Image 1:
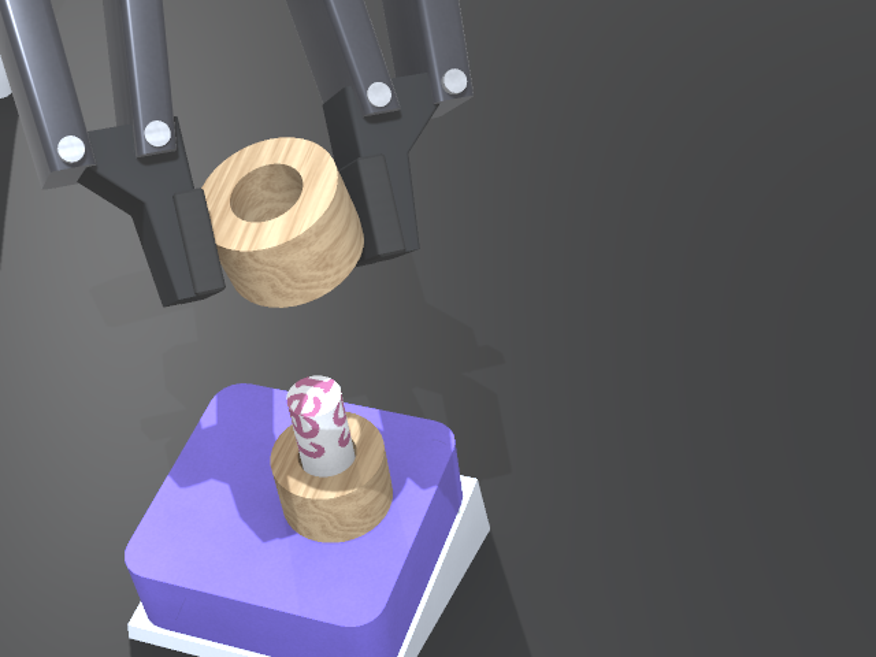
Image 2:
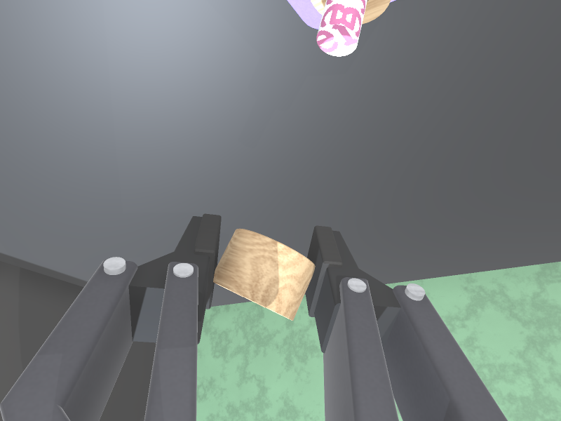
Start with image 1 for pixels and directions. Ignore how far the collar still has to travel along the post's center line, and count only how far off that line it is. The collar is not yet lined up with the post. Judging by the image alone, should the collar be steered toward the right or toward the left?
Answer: Toward the left

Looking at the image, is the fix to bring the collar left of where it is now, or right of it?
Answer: The fix is to bring it left.

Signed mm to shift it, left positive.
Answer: 3.1 mm

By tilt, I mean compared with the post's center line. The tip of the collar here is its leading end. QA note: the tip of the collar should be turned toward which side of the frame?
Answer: Left

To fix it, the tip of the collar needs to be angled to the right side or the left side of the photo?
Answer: It needs to be angled to the left side.

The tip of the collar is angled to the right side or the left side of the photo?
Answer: It is angled to the right side.

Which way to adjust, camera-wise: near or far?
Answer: Far.

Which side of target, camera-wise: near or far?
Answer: Near.

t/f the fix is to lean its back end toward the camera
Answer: false

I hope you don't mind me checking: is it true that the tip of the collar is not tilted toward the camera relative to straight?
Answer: Yes
